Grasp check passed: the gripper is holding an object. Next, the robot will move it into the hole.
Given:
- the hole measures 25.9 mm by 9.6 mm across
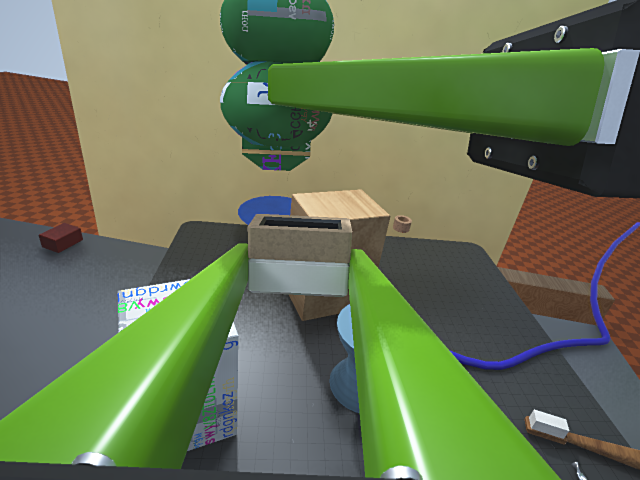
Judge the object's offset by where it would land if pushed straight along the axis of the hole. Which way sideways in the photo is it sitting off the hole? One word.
left
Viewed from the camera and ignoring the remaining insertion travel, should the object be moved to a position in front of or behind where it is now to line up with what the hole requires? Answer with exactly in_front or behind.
in_front
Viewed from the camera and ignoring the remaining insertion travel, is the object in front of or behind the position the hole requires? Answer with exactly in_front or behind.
behind
